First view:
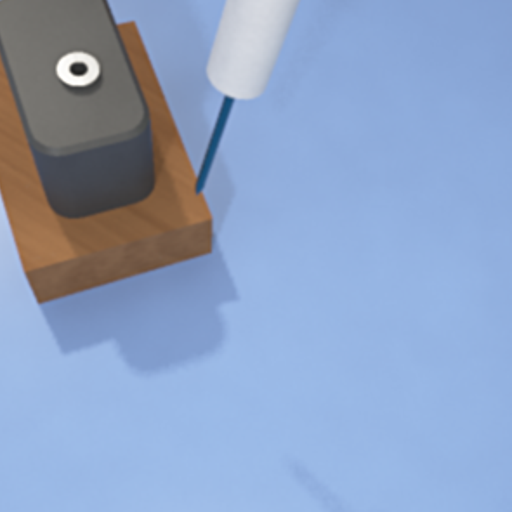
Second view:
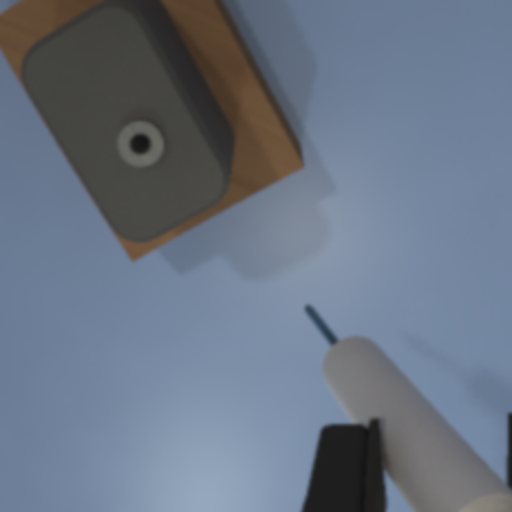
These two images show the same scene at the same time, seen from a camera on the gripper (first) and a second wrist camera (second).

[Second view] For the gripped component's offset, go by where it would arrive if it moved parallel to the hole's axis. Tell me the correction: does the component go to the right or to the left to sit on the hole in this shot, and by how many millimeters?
To the left, 35.7 millimeters

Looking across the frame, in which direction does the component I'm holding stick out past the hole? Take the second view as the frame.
To the right.

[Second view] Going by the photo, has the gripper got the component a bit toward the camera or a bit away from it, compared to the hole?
A bit away from the camera, 26.6 mm.

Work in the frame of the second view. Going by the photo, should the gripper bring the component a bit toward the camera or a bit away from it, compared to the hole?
A bit toward the camera, 26.6 mm.

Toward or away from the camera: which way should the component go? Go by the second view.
Toward the camera

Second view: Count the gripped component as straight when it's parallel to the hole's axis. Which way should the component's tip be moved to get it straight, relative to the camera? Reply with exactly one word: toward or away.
toward

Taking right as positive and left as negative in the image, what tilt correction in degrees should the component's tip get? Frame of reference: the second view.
9°

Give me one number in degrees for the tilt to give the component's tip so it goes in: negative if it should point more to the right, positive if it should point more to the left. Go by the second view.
-9°

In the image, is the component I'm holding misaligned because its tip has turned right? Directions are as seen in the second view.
No
